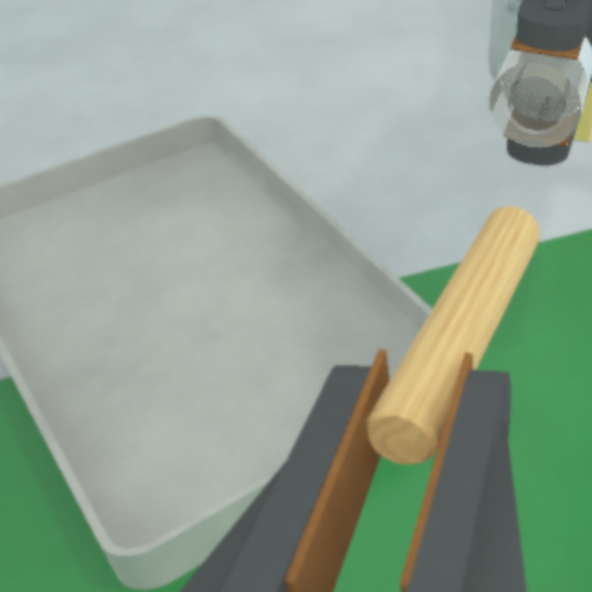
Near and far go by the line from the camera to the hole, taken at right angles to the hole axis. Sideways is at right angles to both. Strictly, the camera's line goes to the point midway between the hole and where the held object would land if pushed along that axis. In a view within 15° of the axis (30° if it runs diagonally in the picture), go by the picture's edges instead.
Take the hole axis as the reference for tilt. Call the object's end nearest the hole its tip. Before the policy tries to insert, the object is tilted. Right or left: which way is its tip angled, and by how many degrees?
Right, 6 degrees

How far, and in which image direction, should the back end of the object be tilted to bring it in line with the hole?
6° to the right

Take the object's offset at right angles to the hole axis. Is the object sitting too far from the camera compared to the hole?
Yes

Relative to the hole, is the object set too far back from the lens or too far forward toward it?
Too far back from the lens, 13 mm.

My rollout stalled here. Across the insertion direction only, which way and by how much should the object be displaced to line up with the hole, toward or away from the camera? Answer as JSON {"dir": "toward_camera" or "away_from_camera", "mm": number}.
{"dir": "toward_camera", "mm": 13}
